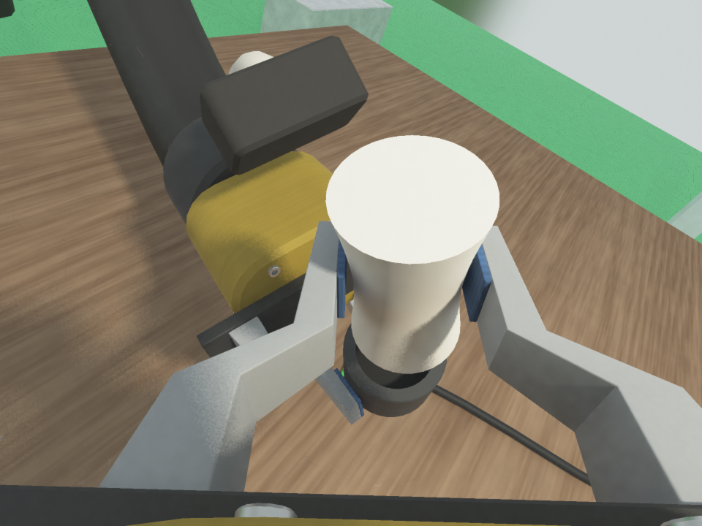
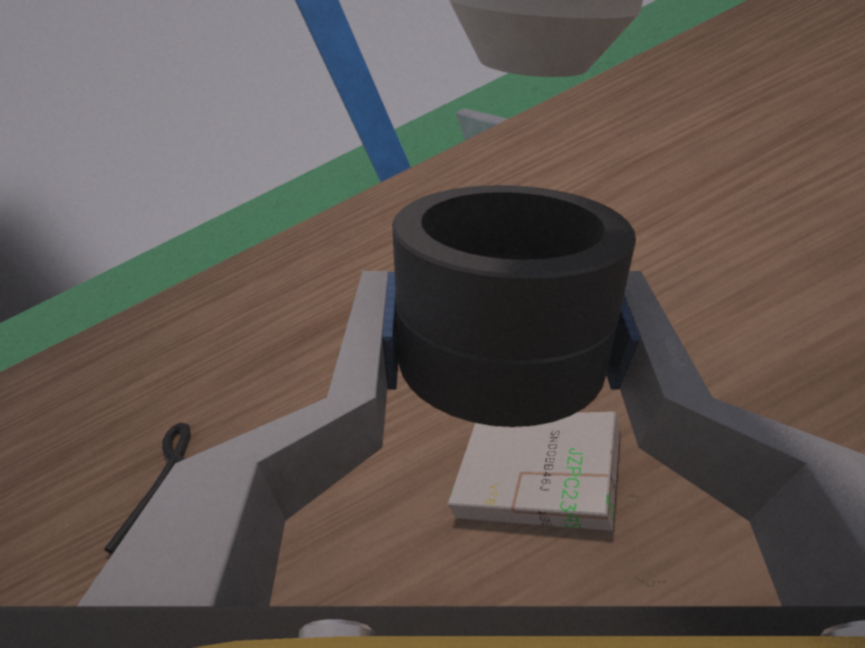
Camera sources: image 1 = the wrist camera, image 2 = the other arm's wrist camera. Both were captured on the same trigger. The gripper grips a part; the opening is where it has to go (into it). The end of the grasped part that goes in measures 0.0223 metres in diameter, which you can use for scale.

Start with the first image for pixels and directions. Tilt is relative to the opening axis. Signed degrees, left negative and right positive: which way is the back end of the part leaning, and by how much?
-6°
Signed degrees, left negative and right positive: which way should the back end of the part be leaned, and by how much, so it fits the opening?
+6°
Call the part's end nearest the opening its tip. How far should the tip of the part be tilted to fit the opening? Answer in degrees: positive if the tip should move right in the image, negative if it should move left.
-6°
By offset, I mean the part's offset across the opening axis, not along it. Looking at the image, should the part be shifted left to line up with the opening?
Yes
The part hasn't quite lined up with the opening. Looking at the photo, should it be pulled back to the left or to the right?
It should be pulled back to the left.
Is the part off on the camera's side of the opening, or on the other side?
the camera's side
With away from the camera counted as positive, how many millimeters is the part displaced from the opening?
-3.1 mm
